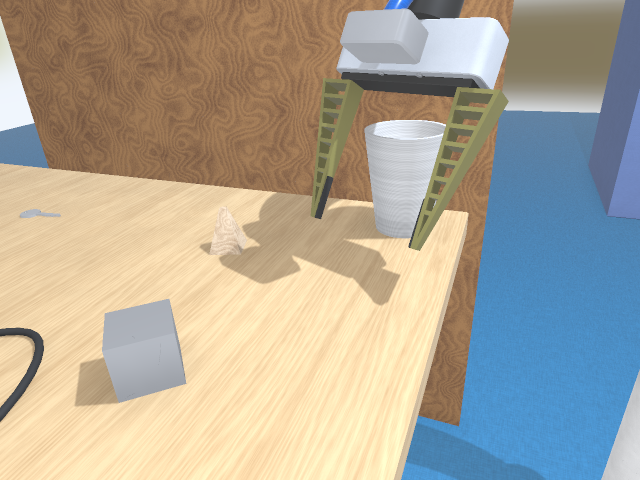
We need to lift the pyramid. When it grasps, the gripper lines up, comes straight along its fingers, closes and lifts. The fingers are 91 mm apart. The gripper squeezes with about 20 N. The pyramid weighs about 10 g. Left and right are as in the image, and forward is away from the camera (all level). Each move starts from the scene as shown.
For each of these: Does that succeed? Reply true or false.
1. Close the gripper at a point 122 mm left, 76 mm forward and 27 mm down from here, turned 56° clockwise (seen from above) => true
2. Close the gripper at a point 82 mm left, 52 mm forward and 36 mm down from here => false
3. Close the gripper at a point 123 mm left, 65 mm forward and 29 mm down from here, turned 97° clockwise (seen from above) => false
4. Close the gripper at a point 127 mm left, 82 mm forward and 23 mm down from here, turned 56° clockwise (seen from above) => true
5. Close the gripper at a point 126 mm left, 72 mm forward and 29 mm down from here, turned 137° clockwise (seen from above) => true
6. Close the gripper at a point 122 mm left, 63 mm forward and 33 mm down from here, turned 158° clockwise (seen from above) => false
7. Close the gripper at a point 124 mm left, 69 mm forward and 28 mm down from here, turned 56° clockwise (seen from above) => true
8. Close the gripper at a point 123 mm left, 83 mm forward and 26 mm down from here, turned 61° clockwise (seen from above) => true
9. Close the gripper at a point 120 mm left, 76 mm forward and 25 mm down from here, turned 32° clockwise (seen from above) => true
